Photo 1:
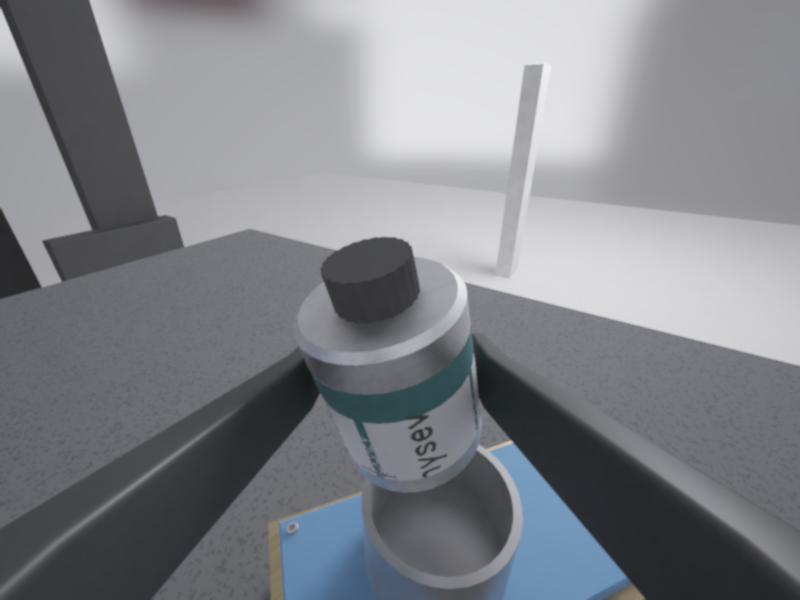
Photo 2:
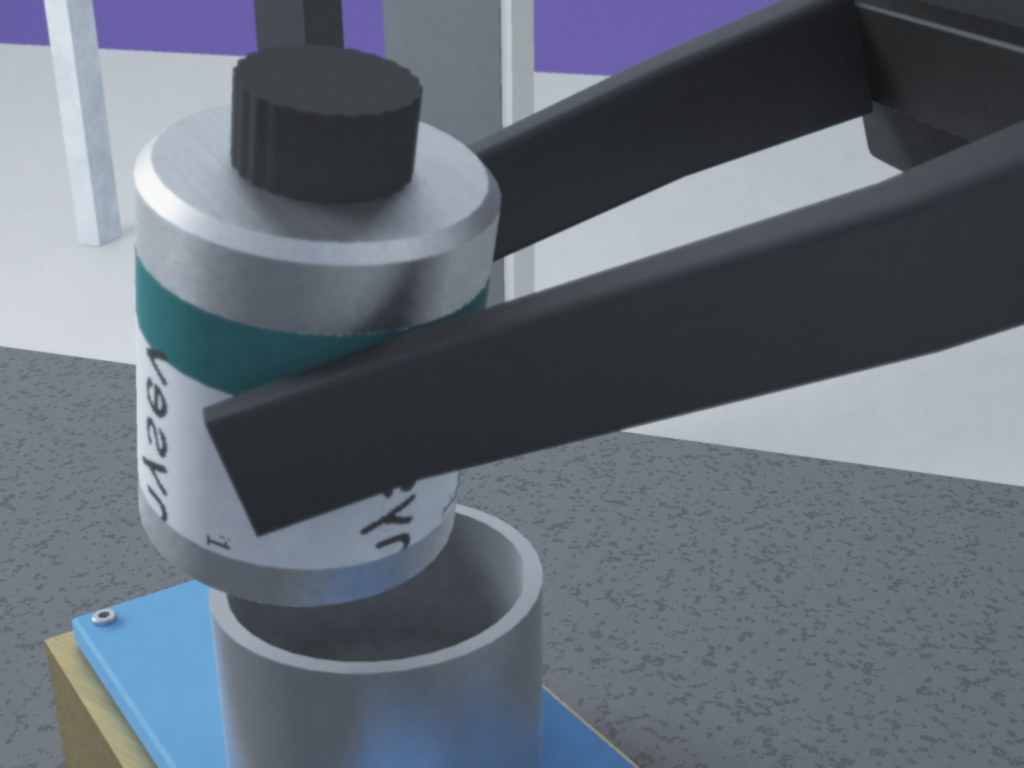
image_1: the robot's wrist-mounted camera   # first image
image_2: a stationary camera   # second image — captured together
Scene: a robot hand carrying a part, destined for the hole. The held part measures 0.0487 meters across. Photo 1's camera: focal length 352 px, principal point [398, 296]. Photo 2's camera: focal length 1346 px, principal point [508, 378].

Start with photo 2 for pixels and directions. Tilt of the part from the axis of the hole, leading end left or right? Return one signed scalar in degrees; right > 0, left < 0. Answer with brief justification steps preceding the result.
Leading end at [299, 508]
50 mm back along its center line: [318, 224]
If it were straight, that would be at [274, 199]
The difference has a component of 43.6 px right
At about 7.23 px/mm, that's 43.6 / 7.23 = 6.0 mm
Its back end leans asin(6.0 / 50) = 7° that way, so its leading end points left
Answer: -7
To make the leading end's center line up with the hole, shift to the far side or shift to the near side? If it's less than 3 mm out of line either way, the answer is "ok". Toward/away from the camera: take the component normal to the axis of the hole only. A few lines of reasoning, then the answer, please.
Photo 2: leading end at [299, 508], hole at [377, 575]
Photo 1: leading end at [414, 427], hole at [440, 494]
Let g be the gap along the axis, d the offset away from photo 2's camera, and s the offset to the right in photo 2
s ≈ -11.9 mm
In photo 2 it looks 11.3 mm out along the axis: 0.86 g + 0.52 d + 0.02 s = 11.3
In photo 1 it looks -11.5 mm across the axis (right is positive): 1.0 d + 0.1 s = -11.5
Solving: g = 19.7 mm, d = -10.3 mm
Answer: Far side
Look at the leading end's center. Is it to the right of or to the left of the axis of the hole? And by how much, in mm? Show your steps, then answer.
Leading end at [299, 508], hole at [377, 575]
Gap along the axis ≈ 19.7 mm
Pushed straight in, it lands at [308, 614]
Its miss has a component of 71.6 px left
Scale that way ≈ 6.04 px/mm
Offset = 71.6 / 6.04 = 11.9 mm
Answer: Left, 11.9 mm
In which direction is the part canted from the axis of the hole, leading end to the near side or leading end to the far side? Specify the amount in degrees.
Far side, 11 degrees
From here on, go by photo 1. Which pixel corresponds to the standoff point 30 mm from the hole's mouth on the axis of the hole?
[445, 435]
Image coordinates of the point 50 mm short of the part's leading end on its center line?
[384, 321]
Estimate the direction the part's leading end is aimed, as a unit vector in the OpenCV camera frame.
[0.20, 0.82, 0.54]
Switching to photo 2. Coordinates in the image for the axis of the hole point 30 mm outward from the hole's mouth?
[368, 415]
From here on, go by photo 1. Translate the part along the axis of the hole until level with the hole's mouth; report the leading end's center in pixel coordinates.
[413, 463]
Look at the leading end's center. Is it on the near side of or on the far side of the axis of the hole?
Far side
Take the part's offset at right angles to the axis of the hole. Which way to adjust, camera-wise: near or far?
Near.
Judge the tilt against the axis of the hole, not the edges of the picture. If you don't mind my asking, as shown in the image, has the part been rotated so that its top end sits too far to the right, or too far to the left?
Its top end sits 11° too far to the left.
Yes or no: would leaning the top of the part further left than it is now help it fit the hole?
no
